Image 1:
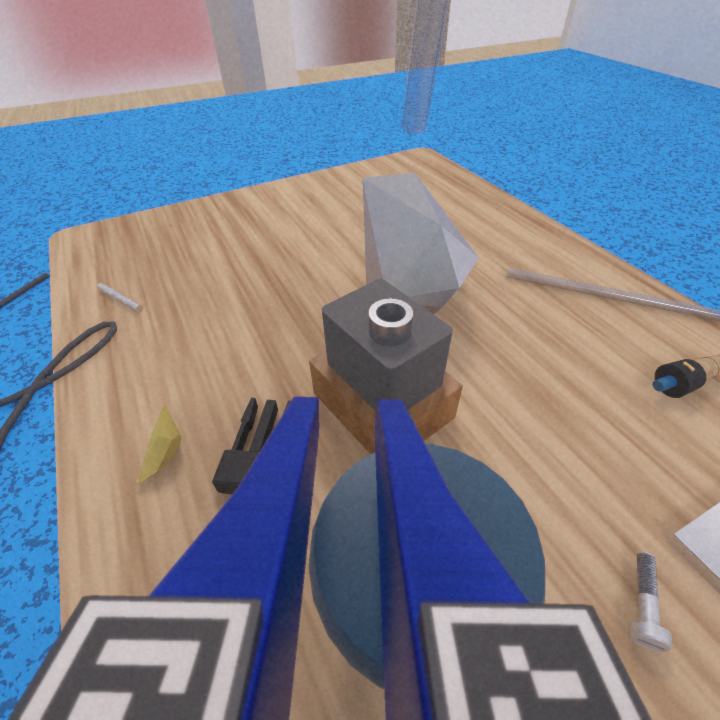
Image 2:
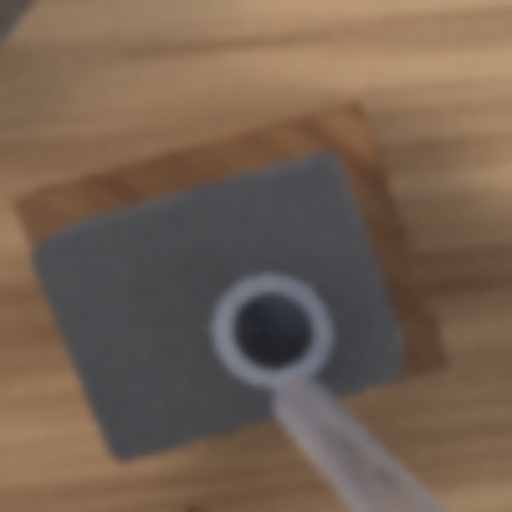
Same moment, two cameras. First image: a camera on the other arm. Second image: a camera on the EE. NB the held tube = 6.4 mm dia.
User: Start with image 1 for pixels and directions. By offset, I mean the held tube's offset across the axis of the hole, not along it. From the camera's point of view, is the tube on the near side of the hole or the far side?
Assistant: The near side.
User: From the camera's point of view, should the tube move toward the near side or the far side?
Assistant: Toward the far side.
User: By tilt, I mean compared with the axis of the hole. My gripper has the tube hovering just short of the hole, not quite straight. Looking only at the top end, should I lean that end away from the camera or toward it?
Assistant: Away from the camera.
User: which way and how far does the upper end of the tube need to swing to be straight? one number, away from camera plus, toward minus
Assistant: +10.4°
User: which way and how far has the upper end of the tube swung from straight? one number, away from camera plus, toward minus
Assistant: -10.4°
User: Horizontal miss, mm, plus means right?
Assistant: 4 mm
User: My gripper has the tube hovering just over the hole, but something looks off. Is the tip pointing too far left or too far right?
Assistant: Too far left.
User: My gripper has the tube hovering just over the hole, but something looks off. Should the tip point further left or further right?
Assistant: Further right.
